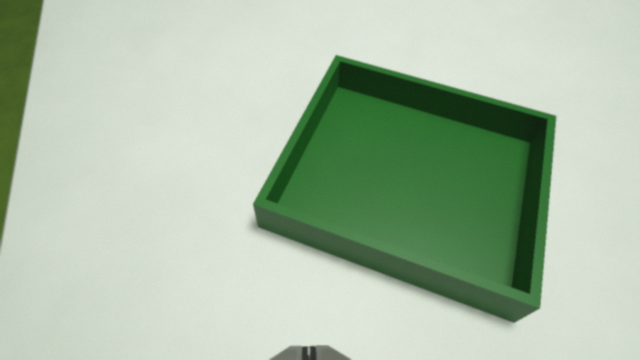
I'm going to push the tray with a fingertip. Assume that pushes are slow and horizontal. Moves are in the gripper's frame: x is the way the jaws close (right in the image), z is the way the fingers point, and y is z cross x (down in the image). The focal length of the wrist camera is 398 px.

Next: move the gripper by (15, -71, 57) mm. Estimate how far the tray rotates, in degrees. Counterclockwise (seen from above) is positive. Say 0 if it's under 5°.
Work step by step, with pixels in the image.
The push goes from (308, 350) to (338, 147).
In the image, it goes mostly up.
The center of mass is at (410, 174). Projected to the push's height, it's at (414, 163).
The push's line passes left of the center of mass.
Pushing up, left of the center of mass, turns it clockwise.
Answer: -27
